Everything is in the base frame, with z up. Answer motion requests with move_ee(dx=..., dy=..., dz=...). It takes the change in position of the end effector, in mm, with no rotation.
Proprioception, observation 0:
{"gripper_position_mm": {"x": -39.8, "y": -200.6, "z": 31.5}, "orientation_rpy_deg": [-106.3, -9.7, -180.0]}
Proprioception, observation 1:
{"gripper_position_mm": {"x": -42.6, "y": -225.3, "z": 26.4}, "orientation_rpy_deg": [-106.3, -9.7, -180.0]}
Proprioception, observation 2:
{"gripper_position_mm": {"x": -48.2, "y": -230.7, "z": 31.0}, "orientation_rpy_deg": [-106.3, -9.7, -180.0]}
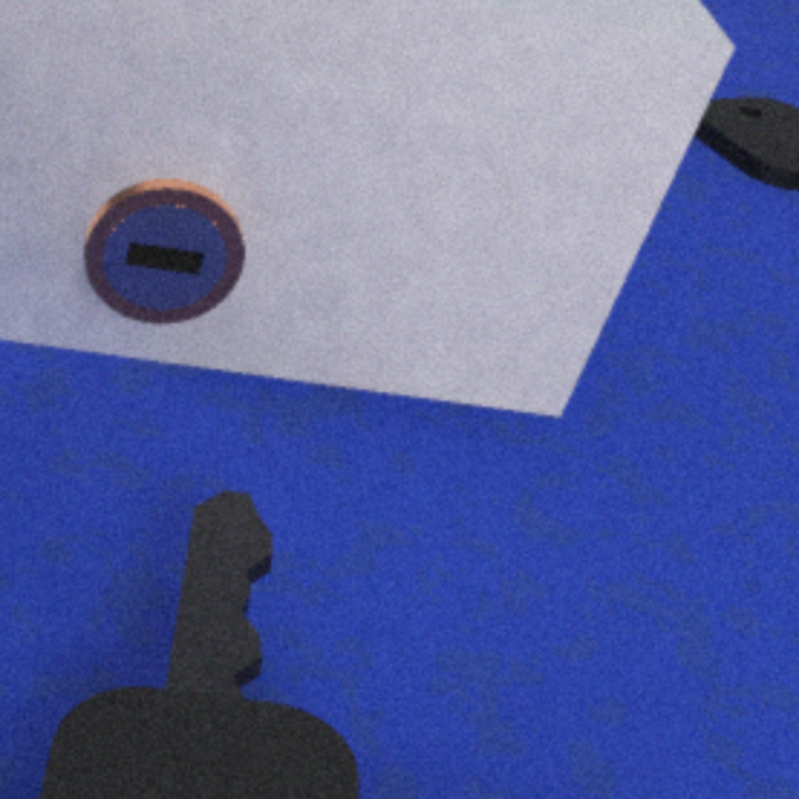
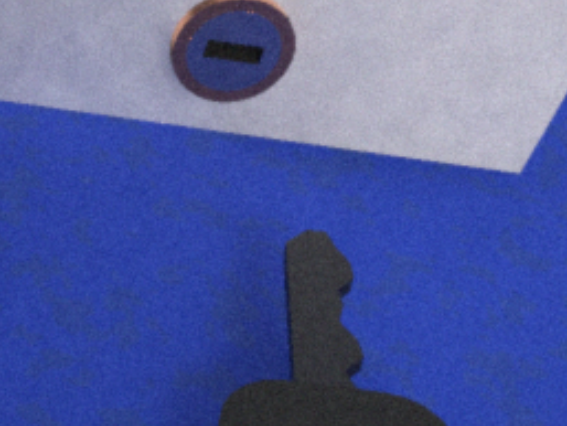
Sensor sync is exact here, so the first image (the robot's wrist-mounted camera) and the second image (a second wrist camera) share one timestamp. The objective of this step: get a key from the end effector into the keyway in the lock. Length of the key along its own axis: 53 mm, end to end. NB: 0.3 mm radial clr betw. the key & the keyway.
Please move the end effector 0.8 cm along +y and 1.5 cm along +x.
move_ee(dx=15.0, dy=8.0, dz=0.0)

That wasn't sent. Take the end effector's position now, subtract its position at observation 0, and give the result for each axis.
{"x": -8.4, "y": -30.1, "z": -0.5}

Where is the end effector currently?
{"x": -48.2, "y": -230.7, "z": 31.0}
